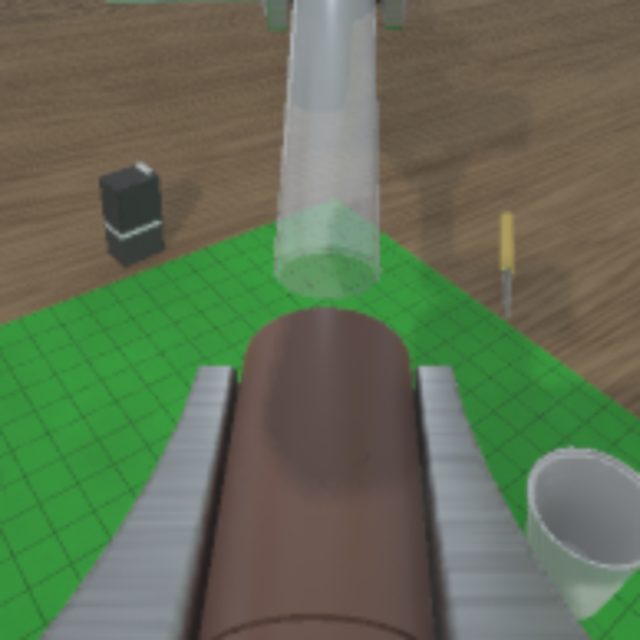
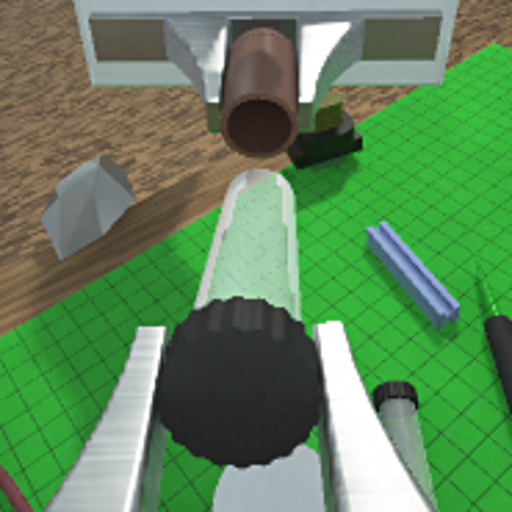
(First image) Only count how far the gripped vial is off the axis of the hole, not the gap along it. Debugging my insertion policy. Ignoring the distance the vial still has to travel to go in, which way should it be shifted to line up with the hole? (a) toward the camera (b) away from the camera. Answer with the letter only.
a
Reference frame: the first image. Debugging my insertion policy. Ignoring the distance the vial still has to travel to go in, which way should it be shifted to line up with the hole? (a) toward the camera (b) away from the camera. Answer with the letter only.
a
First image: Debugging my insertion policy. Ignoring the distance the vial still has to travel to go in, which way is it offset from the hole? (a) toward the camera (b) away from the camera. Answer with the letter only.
b
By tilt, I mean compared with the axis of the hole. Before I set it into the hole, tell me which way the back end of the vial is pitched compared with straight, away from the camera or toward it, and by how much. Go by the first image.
Toward the camera by 20°
